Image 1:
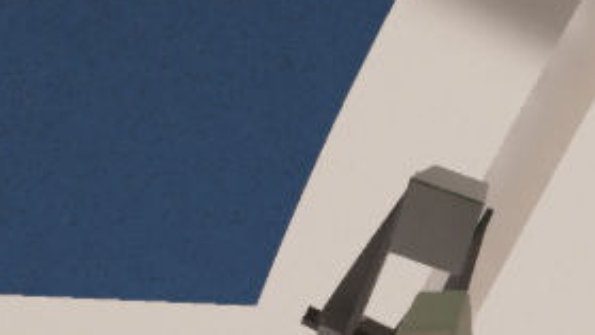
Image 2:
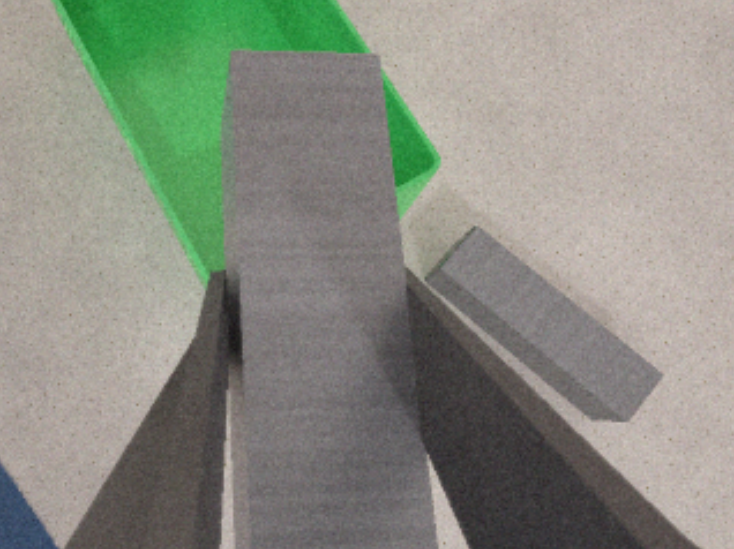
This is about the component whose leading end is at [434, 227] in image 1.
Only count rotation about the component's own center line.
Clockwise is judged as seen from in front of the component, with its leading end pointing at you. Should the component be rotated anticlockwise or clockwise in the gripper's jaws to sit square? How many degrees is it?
clockwise, 7°
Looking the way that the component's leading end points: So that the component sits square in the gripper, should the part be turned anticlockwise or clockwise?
anticlockwise
